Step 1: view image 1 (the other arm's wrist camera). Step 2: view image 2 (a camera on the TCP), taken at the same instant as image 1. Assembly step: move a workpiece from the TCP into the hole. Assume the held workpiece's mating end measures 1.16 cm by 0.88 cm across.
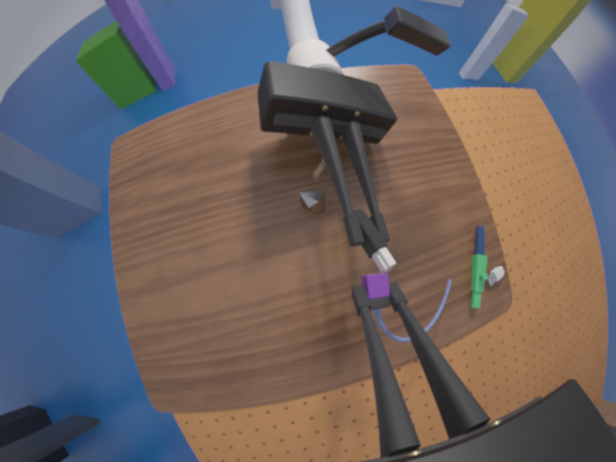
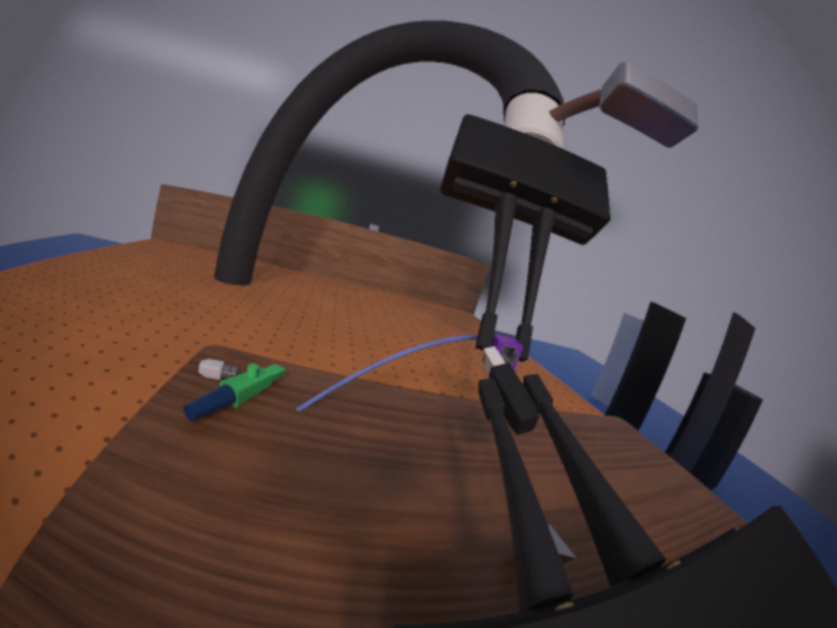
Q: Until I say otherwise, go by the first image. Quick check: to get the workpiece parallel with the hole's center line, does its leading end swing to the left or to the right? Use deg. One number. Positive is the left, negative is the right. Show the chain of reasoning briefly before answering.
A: Leading end at (389, 268)
30 mm back along its center line: (368, 236)
If it were straight, that would be at (384, 228)
The difference has a component of 16.7 px to the left
At about 1.3 px/mm, that's 16.7 / 1.3 = 12.8 mm
Its rear end leans asin(12.8 / 30) = 25° that way, so its leading end points to the right
Answer: 25
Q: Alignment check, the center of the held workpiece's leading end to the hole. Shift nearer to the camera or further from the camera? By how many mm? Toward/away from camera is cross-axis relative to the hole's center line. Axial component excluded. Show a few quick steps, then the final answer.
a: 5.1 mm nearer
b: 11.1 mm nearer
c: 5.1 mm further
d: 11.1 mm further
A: The first image: leading end at (389, 268), hole at (373, 274)
The second image: leading end at (487, 354), hole at (507, 356)
Let g be the gap along the axis, d the offset away from the first image's camera, and s the offset to the right in the first image
s ≈ 11.7 mm
In the first image it looks 3.1 mm out along the axis: 1.0 g = 3.1
In the second image it looks -8.7 mm across the axis (right is positive): -0.94 d - 0.33 s = -8.7
Solving: g = 3.1 mm, d = 5.1 mm
Answer: a
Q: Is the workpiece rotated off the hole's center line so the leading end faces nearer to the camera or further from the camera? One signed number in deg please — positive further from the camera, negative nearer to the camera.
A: -12
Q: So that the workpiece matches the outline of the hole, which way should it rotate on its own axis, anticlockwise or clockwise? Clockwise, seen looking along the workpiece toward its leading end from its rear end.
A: Clockwise
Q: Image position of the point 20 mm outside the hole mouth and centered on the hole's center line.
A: (370, 247)
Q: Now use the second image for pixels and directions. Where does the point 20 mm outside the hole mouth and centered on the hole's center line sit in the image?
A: (515, 369)
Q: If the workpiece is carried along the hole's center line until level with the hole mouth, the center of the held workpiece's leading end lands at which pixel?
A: (486, 353)
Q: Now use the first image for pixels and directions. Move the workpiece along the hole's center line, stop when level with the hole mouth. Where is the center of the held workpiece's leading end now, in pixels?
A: (389, 272)
